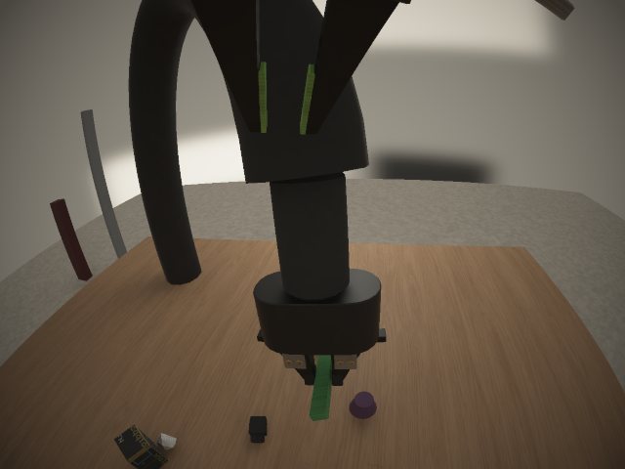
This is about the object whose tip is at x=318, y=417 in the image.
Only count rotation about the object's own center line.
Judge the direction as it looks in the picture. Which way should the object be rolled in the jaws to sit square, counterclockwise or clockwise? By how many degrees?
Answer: Clockwise, 17 degrees

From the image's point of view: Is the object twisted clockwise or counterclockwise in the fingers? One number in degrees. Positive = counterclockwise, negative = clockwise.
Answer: 17
